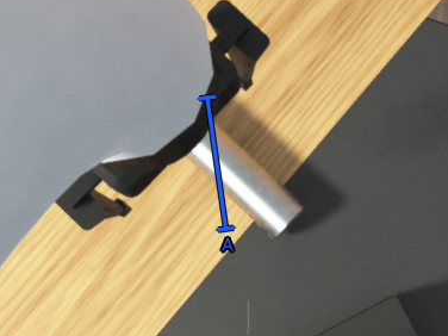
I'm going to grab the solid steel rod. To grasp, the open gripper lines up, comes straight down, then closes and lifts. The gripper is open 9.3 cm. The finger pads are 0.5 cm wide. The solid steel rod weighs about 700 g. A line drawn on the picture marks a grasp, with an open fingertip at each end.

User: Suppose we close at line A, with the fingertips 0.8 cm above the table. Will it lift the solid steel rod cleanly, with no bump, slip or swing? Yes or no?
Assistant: No
